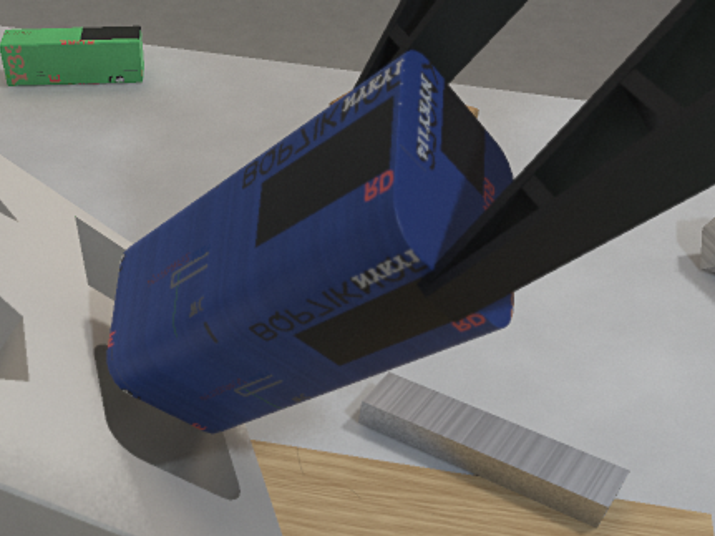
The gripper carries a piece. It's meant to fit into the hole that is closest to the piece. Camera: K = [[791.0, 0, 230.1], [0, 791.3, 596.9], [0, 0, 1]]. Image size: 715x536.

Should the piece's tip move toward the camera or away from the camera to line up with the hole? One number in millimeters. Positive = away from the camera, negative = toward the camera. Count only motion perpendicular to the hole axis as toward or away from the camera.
-11
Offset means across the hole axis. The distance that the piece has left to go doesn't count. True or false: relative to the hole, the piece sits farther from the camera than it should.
True
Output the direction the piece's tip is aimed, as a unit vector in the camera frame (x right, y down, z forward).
[-0.69, 0.10, 0.72]
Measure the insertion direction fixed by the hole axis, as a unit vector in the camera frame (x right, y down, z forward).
[-0.65, 0.56, 0.52]
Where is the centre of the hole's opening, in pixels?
(168, 421)
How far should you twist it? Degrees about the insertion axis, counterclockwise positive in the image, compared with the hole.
-3
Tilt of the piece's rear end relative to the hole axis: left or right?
right
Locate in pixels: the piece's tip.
(177, 342)
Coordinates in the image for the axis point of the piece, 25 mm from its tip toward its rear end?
(246, 306)
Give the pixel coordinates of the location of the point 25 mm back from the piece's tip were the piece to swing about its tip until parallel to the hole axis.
(241, 265)
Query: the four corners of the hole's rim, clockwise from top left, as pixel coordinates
(90, 333), (214, 403), (246, 509), (110, 445)
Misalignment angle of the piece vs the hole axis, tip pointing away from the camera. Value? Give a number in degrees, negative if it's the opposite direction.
+25
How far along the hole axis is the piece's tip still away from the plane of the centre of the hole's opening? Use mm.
13 mm
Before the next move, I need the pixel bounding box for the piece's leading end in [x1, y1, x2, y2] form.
[102, 234, 240, 442]
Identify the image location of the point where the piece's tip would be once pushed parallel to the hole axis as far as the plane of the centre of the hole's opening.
(147, 377)
